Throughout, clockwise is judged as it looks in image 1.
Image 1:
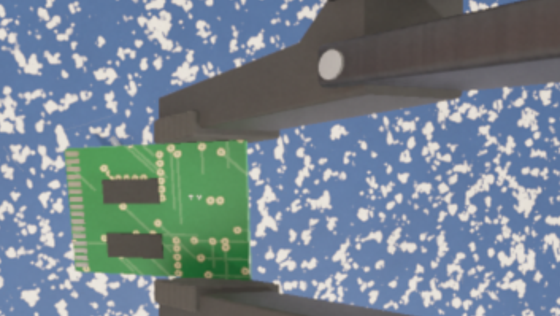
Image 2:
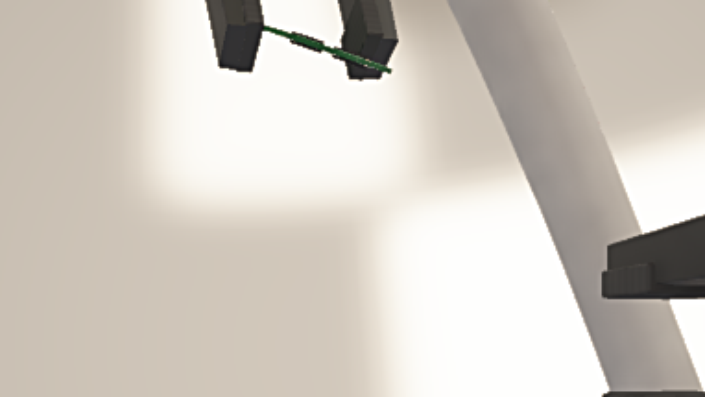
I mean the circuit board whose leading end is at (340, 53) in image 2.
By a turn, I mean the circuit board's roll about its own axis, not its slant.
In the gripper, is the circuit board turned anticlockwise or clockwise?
anticlockwise
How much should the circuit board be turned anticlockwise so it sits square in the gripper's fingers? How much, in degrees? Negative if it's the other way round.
-13
